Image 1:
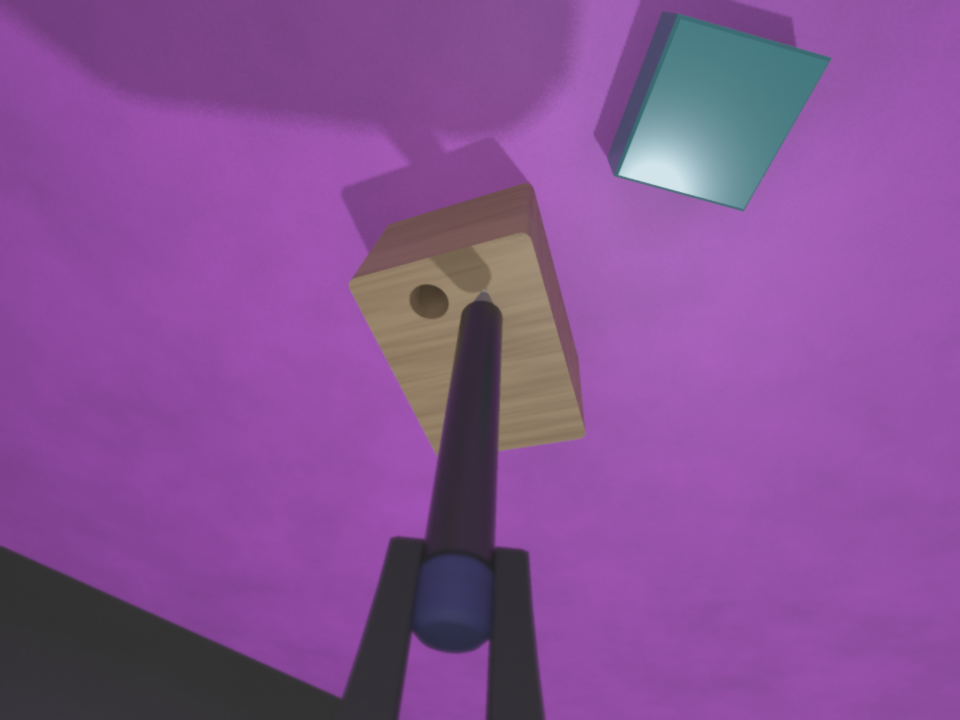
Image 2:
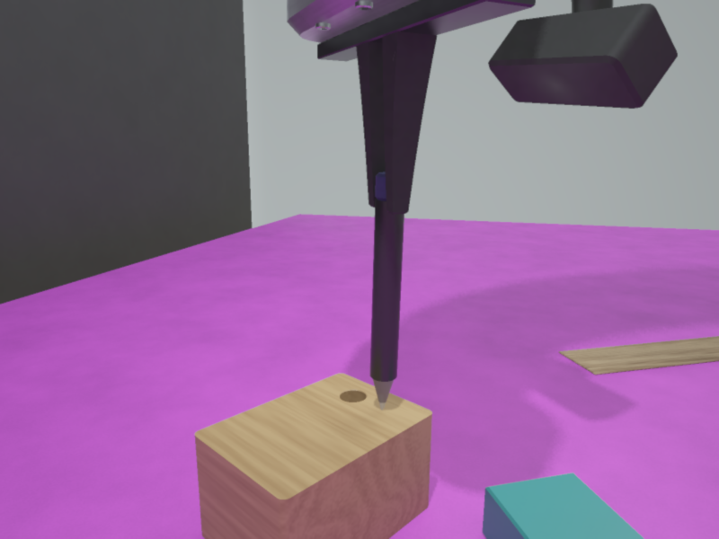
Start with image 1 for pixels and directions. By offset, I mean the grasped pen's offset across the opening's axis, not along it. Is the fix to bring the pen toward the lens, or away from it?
Away from the lens, 8.8 mm.
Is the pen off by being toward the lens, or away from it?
Toward the lens, 8.8 mm.
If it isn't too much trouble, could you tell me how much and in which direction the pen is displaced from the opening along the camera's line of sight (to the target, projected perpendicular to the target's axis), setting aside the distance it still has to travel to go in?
8.8 mm toward the camera
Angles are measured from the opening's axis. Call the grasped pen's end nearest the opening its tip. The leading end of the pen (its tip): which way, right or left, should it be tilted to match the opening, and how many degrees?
Right, 3°
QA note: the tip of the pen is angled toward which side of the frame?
Left
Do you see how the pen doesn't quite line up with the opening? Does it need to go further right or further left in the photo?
It needs to go further left.
